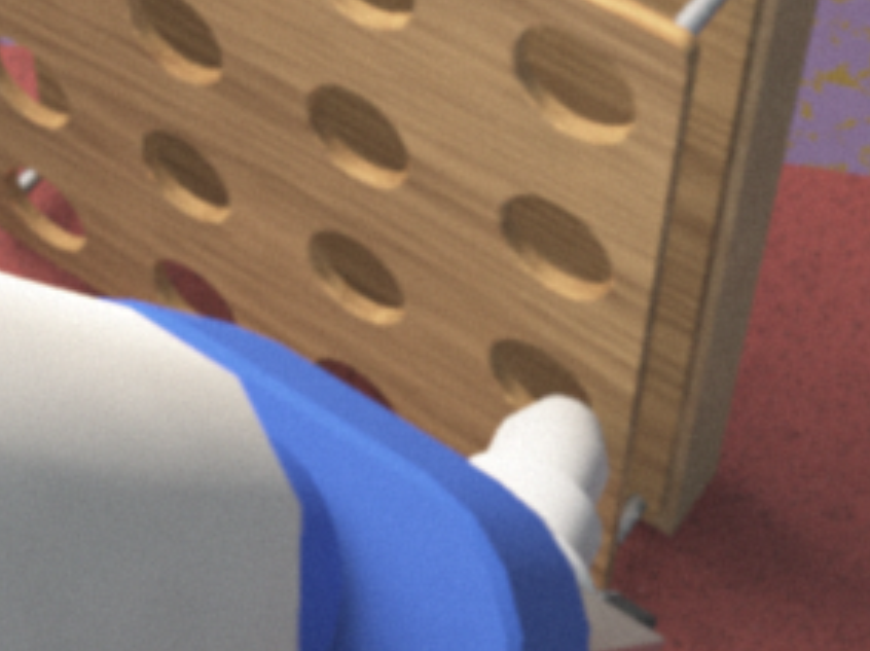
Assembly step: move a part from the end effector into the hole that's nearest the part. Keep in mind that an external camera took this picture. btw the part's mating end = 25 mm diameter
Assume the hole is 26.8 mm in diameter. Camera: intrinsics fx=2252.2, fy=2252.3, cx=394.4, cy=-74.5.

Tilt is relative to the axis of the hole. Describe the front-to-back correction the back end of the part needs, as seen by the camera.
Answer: Leaning away from the camera
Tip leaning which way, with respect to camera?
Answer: Away from the camera.
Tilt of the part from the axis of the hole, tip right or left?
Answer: left
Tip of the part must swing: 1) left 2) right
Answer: 2
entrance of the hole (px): (539, 386)
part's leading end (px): (568, 422)
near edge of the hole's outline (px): (558, 361)
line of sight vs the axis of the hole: 60.2°
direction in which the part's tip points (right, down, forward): [0.39, -0.54, 0.74]
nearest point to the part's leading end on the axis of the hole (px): (533, 393)
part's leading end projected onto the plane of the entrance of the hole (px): (573, 415)
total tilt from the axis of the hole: 14.2°
